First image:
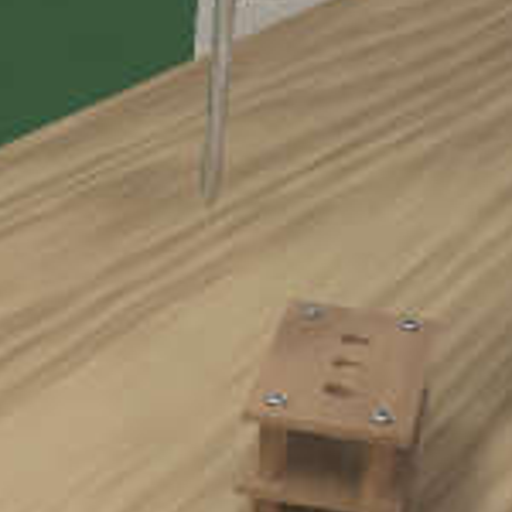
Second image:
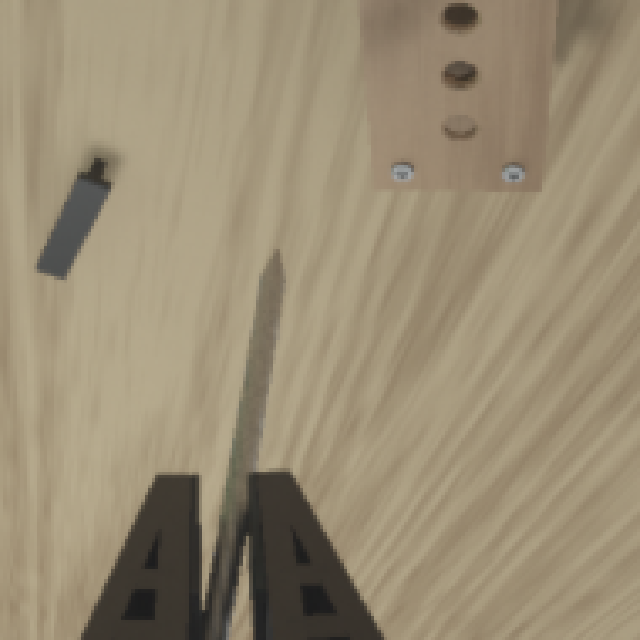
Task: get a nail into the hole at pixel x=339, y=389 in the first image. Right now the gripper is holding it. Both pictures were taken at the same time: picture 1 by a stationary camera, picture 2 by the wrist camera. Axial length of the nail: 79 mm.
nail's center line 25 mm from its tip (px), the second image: (256,384)
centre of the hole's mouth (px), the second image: (460,128)
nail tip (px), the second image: (277,249)
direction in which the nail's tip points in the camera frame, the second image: [0.18, -0.79, 0.59]
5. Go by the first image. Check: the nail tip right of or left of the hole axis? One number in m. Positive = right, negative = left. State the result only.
-0.0273
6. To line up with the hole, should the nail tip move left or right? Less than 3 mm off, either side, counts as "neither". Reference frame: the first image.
right
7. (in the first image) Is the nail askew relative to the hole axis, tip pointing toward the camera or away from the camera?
toward
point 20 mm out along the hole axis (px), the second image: (461,216)
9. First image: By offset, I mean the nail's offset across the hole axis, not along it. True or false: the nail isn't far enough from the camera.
False
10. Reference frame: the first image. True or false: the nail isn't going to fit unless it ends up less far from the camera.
True
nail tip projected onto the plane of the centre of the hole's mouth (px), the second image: (294,114)
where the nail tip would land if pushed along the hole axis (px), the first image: (196,358)
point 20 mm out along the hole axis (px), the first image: (350,290)
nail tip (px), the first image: (208,211)
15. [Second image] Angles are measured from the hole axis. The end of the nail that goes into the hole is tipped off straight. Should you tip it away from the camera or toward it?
toward
